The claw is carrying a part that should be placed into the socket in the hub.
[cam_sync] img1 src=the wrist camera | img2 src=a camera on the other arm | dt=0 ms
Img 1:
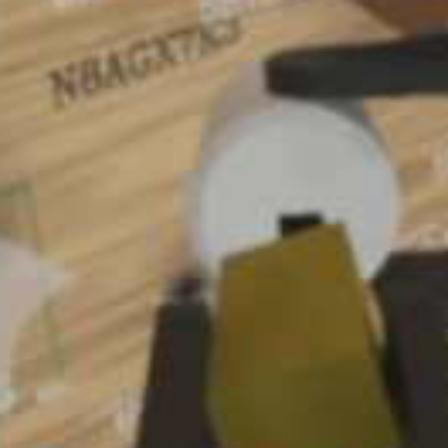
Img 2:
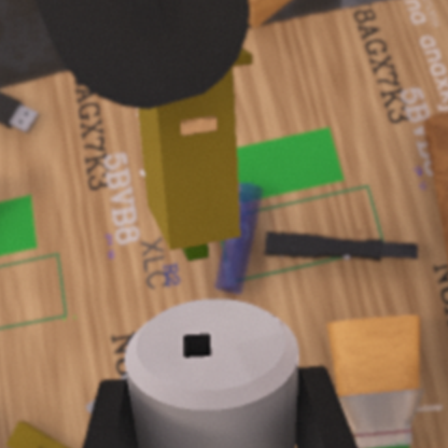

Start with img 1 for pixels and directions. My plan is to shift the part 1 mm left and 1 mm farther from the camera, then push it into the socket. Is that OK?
No. That move goes the wrong way. Turn the part 14° clockwise, as seen from its tail end. Shift the part 1 mm right and 1 mm farther from the camera. Then push it straight in.
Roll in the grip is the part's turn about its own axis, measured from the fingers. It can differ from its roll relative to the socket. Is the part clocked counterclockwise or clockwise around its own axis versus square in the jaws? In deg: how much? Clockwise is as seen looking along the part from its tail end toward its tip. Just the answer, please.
counterclockwise, 14°
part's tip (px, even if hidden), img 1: (294, 264)
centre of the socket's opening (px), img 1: (301, 229)
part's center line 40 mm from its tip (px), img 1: (303, 413)
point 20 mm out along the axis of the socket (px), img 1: (306, 281)
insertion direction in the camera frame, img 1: [0.03, -0.11, 0.99]
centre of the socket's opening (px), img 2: (197, 345)
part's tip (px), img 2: (194, 252)
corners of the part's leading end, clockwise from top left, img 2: (179, 246), (200, 242), (209, 258), (187, 262)
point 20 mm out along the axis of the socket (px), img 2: (187, 226)
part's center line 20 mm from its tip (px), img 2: (183, 114)
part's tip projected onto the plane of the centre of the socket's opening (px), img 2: (200, 340)
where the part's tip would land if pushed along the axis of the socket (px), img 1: (292, 225)
